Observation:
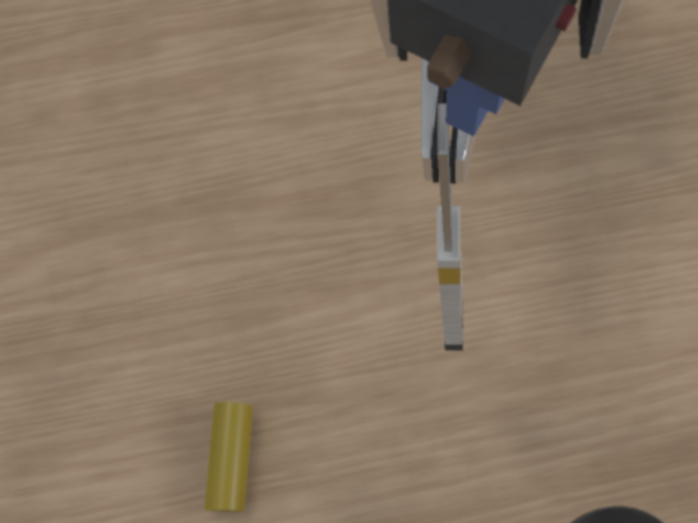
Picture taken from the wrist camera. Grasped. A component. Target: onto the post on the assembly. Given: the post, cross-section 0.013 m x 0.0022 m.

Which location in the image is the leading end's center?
[478, 96]
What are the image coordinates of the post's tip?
[442, 127]
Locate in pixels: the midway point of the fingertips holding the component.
[493, 39]
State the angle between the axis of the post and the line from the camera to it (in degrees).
36°
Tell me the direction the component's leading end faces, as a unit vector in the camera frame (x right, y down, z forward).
[-0.04, 0.18, 0.98]
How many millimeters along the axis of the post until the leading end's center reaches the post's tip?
6.4 mm
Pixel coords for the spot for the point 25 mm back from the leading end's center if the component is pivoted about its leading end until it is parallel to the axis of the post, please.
[479, 5]
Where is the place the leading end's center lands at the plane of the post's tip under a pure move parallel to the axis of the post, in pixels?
[477, 115]
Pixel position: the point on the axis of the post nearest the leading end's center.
[441, 108]
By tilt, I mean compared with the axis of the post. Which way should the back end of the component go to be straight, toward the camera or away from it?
Away from the camera, by 6°.
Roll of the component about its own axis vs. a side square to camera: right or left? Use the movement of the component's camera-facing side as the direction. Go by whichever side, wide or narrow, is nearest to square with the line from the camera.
Left
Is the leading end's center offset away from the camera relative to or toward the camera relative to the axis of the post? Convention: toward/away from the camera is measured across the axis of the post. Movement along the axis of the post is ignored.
Away
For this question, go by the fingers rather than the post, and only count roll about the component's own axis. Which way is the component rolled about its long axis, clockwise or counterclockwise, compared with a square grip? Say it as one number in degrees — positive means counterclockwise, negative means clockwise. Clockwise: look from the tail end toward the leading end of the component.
-27
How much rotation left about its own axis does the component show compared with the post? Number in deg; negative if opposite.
27
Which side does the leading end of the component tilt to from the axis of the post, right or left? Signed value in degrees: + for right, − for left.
-3
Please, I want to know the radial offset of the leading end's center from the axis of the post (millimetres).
8.2 mm
